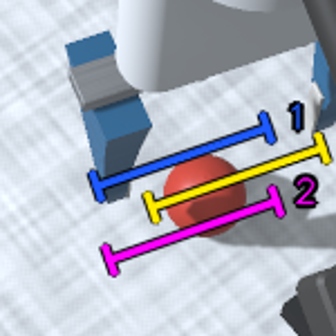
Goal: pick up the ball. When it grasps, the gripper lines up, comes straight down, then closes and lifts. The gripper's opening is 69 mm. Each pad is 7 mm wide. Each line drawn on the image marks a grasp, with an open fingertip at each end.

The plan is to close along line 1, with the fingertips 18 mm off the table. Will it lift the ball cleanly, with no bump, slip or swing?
No
